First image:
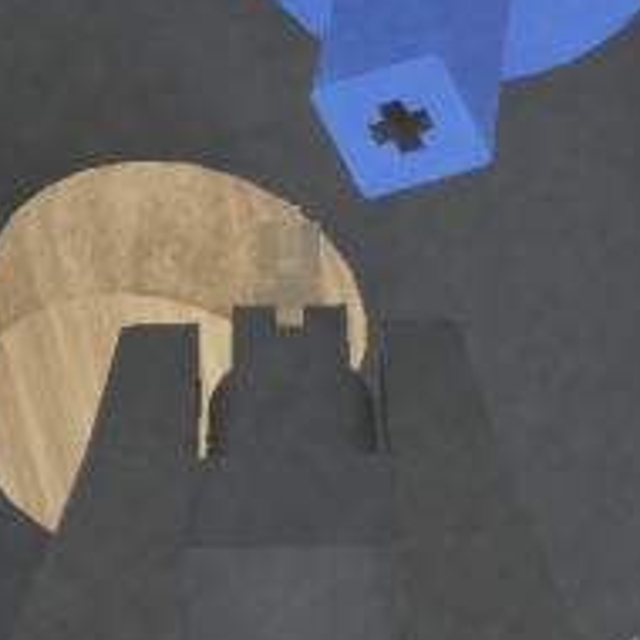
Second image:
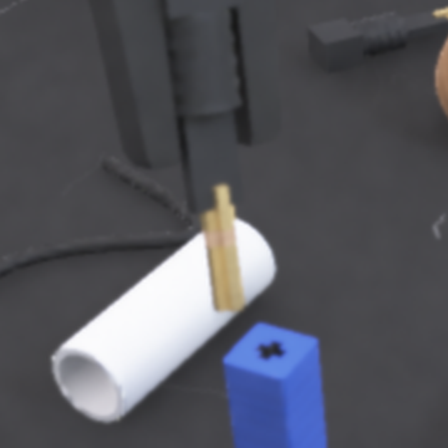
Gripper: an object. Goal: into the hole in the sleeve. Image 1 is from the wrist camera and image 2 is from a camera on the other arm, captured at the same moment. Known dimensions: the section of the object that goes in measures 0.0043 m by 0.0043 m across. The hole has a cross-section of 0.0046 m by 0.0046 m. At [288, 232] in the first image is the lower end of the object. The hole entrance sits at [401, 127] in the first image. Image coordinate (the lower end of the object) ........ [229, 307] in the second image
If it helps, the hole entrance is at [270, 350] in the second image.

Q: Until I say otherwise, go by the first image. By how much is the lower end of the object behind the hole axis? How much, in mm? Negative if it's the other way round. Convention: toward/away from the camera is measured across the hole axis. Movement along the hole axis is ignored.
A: 2.4
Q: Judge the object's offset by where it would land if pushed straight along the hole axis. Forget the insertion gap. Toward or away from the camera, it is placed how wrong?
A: Too far away from the camera
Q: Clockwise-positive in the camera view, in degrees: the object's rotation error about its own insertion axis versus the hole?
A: 23°
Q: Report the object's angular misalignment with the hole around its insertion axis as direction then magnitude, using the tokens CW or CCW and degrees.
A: CW 23
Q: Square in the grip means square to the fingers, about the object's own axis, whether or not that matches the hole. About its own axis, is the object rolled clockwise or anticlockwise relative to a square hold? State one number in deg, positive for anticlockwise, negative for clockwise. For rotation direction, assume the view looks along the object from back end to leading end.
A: 0
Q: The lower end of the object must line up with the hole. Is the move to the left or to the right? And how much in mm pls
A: Right, 6.3 mm
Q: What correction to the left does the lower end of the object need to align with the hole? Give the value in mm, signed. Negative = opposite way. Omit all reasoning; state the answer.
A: -6.3
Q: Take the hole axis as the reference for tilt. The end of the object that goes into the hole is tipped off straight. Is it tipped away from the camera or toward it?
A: away
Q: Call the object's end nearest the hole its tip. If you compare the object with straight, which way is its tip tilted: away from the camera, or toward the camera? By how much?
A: Away from the camera, 15 degrees
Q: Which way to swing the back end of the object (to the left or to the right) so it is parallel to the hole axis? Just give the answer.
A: Left
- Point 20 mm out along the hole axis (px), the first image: [369, 303]
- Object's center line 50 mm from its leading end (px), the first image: [293, 611]
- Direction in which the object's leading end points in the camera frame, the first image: [-0.03, -0.38, 0.93]
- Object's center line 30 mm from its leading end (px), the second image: [200, 88]
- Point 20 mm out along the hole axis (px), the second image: [257, 232]
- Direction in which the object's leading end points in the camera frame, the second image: [0.07, 0.93, 0.37]
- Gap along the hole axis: 11.4 mm
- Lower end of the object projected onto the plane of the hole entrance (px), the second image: [237, 373]
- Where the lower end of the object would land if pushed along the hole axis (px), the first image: [309, 136]
